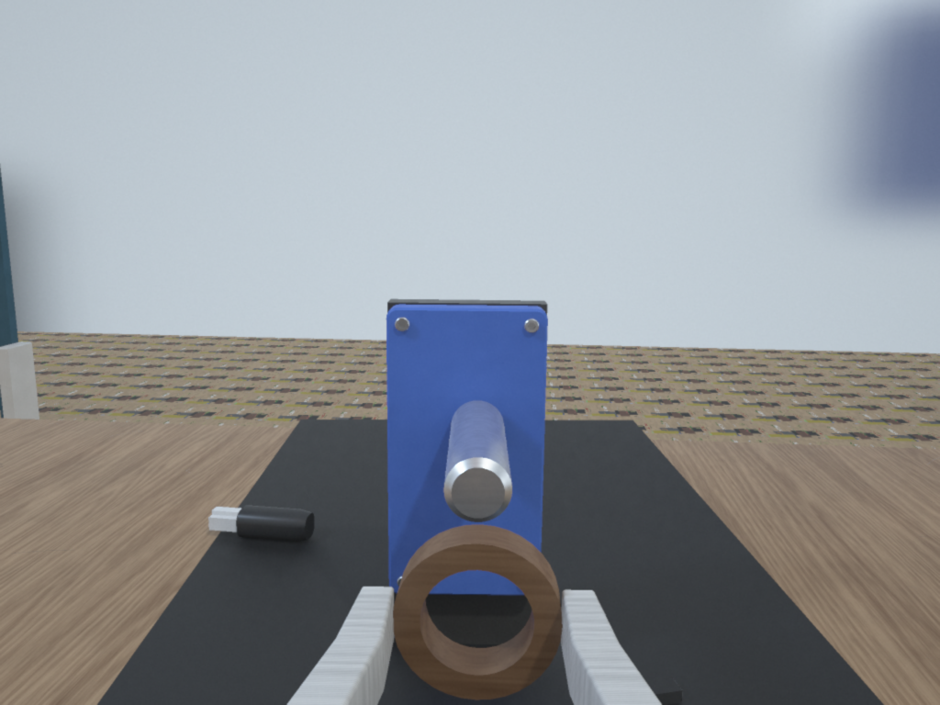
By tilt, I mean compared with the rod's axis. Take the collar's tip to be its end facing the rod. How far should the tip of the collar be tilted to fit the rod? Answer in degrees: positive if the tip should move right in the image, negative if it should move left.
-3°
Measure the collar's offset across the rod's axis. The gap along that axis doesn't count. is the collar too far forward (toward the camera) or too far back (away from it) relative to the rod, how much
too far back, 5 mm
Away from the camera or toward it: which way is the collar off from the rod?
away
